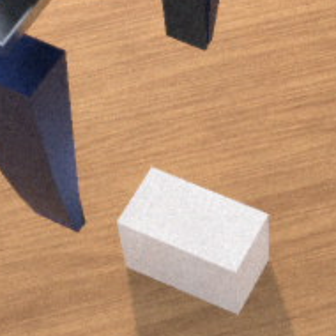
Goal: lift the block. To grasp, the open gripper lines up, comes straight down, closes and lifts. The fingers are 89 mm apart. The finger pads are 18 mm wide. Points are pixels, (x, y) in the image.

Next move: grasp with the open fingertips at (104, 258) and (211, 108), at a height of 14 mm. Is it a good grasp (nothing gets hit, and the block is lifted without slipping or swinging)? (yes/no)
no
